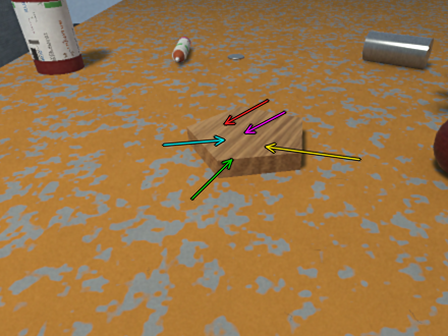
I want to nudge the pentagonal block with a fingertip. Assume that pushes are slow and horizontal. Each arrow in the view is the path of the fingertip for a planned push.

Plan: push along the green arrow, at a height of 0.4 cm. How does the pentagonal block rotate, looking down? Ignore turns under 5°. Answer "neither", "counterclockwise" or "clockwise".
neither
